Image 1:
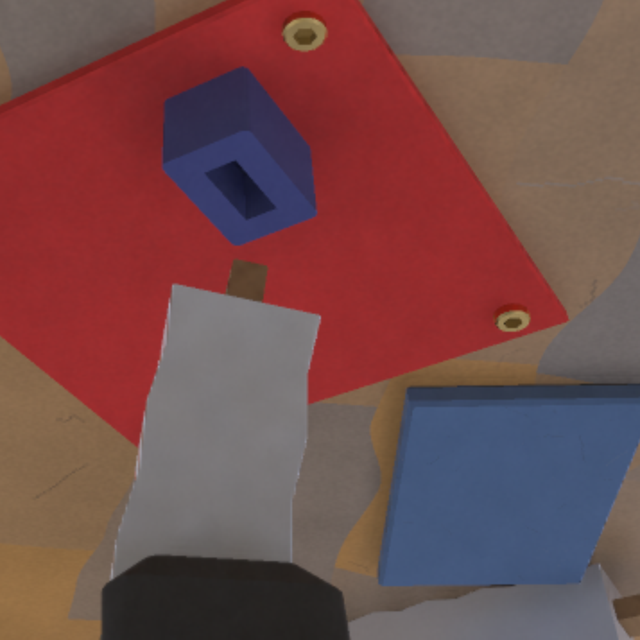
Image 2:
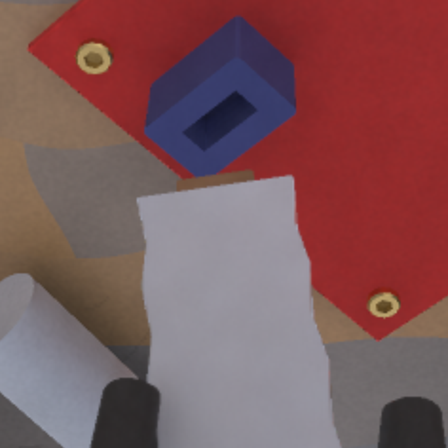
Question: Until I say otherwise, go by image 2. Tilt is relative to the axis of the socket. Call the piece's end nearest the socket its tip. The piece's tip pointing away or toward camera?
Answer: toward
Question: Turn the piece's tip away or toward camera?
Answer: away
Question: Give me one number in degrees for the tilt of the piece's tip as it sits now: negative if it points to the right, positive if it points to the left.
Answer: +7°
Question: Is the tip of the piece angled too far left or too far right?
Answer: Too far left
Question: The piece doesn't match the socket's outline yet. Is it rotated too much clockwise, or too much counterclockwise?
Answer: It's rotated too much clockwise.
